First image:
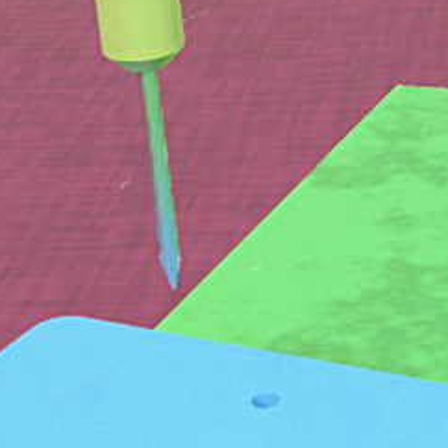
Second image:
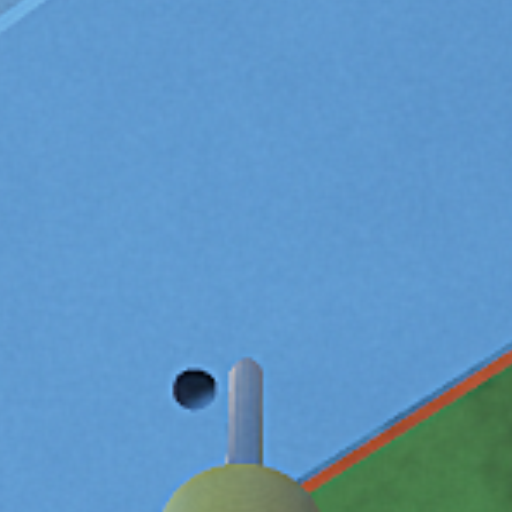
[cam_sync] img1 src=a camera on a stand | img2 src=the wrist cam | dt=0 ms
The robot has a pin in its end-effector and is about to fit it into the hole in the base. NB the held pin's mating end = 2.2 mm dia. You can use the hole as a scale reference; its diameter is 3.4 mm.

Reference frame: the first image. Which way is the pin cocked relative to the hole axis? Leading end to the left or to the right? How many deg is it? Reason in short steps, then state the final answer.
Leading end at (174,287)
30 mm back along its center line: (142,39)
If it were straight, that would be at (146,36)
The difference has a component of 3.5 px to the left
At about 9.31 px/mm, that's 3.5 / 9.31 = 0.4 mm
Its rear end leans asin(0.4 / 30) = 1° that way, so its leading end points to the right
Answer: right, 1°
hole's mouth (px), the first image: (265,400)
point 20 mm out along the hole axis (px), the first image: (250,242)
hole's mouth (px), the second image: (194,389)
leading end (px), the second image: (247,358)
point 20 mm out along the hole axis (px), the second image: (190,499)
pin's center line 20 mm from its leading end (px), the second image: (243,473)
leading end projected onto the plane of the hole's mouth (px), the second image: (245,287)
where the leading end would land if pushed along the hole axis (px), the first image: (187,407)

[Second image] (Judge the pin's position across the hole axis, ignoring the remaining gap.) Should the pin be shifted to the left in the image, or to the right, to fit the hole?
It should be shifted to the left.
